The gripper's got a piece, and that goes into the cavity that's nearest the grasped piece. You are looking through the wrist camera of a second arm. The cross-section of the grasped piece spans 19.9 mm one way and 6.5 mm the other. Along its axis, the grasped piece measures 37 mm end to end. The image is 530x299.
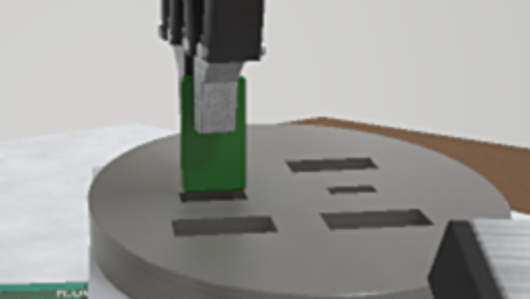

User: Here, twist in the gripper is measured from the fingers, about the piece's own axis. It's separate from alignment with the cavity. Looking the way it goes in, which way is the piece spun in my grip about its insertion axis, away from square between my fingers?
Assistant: Clockwise

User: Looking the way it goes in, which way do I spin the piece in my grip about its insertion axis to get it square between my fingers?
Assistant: Counterclockwise

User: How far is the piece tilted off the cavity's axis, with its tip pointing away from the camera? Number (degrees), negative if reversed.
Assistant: -5.4

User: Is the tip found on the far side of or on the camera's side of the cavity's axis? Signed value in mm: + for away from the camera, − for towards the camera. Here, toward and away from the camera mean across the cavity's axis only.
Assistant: 0.0

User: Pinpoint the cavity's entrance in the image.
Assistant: (212, 195)

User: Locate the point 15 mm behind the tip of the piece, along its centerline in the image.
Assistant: (212, 143)

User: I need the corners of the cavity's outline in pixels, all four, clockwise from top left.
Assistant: (178, 192), (243, 189), (248, 199), (180, 202)

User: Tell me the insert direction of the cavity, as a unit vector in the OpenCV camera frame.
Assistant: [0.05, 0.95, 0.32]

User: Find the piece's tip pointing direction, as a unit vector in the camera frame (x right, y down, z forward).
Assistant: [0.04, 0.97, 0.23]

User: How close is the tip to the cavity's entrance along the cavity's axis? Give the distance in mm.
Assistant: 2.3 mm

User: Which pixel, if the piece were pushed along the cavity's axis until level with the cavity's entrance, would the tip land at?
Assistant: (213, 195)

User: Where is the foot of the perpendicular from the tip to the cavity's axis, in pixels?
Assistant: (212, 189)

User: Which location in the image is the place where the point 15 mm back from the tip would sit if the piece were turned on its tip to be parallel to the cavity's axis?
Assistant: (213, 145)
